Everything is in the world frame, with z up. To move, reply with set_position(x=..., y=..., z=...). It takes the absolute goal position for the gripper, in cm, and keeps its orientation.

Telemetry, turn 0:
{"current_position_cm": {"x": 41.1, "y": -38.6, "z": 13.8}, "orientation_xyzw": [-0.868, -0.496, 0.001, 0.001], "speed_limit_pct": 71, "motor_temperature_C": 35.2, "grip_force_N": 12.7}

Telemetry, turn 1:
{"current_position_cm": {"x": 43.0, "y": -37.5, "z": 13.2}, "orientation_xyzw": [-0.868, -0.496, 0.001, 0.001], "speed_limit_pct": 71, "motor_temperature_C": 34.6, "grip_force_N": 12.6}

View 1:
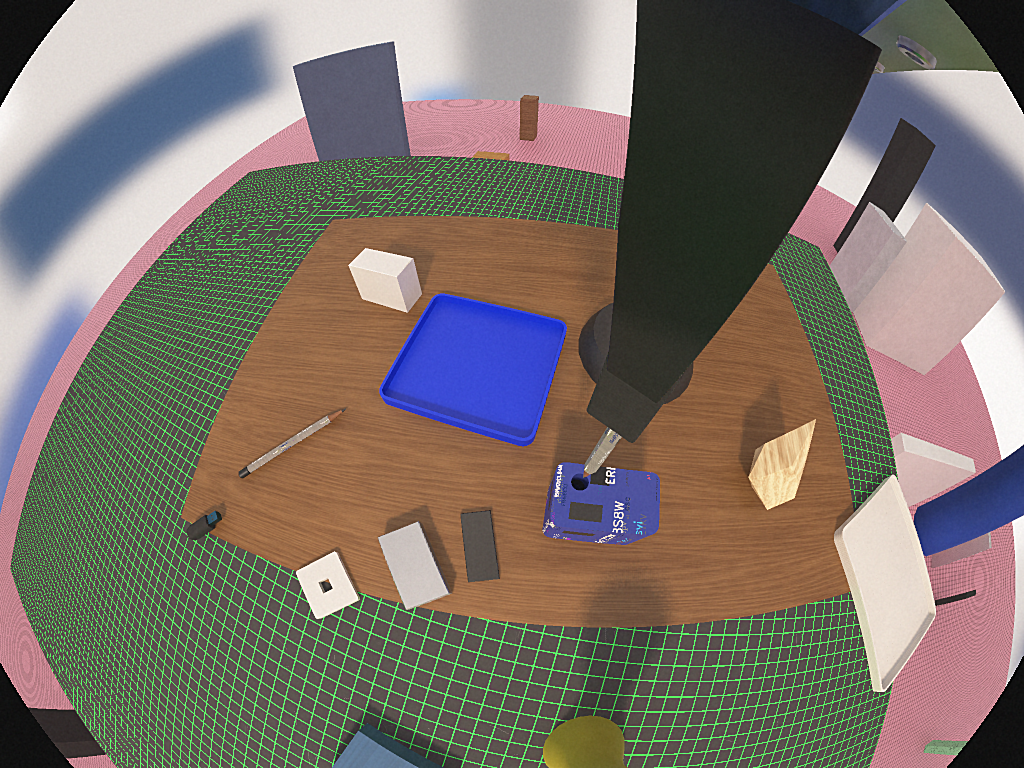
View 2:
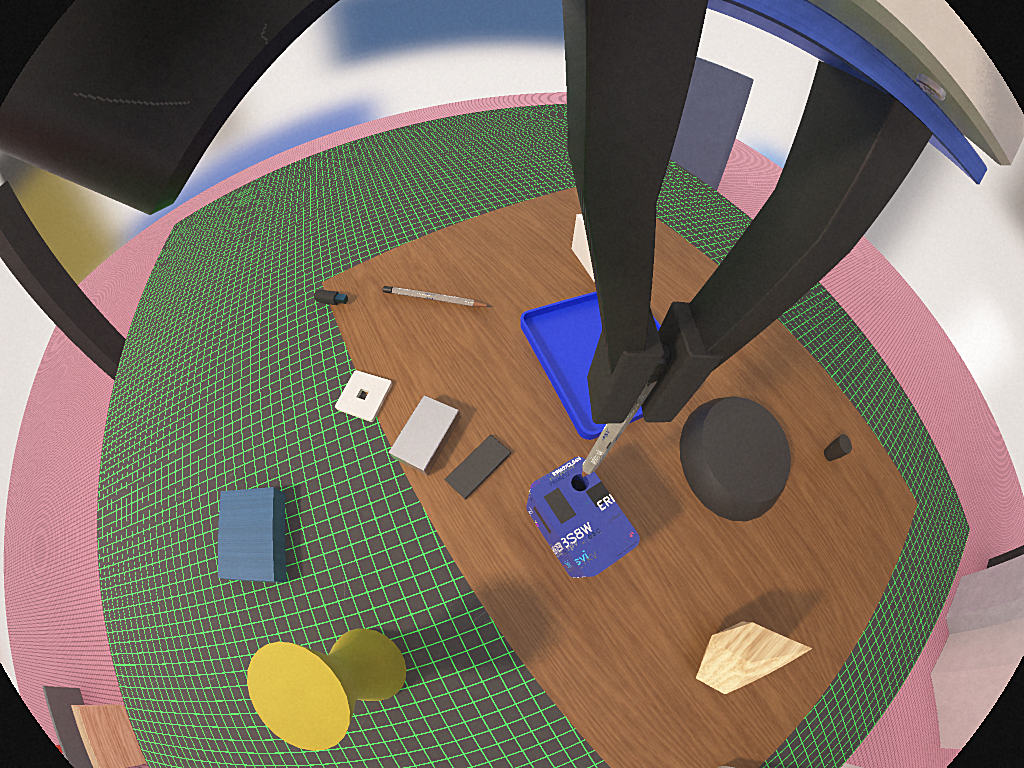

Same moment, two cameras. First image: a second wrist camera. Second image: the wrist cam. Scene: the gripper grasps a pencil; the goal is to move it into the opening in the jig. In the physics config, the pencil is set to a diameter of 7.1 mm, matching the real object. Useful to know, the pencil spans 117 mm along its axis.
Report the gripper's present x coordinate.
43.0 cm
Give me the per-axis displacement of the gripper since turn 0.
{"x": 1.9, "y": 1.1, "z": -0.6}
